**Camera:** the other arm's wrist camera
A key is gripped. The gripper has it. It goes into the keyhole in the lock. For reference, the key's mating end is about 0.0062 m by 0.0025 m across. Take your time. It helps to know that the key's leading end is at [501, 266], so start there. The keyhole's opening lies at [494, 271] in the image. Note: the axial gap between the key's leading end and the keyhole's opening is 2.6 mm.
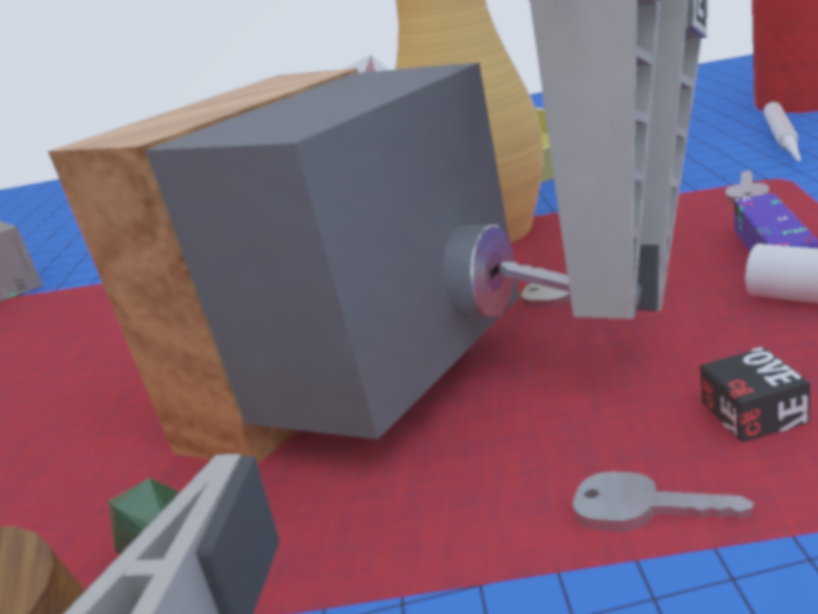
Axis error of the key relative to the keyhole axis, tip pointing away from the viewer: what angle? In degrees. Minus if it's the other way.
-10
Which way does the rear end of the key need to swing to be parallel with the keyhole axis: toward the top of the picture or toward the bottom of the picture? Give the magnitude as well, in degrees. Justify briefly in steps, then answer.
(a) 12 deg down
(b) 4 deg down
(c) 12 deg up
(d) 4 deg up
Tip at [501, 266]
30 mm back along its center line: [596, 290]
If it were straight, that would be at [594, 268]
The difference has a component of 21.6 px toward the bottom of the picture
At about 3.45 px/mm, that's 21.6 / 3.45 = 6.3 mm
Its rear end leans asin(6.3 / 30) = 12° that way, so its tip points toward the top of the picture
Final answer: c
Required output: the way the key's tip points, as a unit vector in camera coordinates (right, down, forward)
[-0.95, -0.26, 0.19]
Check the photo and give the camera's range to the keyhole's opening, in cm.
26.8 cm
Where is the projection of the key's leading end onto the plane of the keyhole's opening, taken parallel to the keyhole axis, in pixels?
[493, 266]
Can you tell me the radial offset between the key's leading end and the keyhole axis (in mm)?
1.5 mm
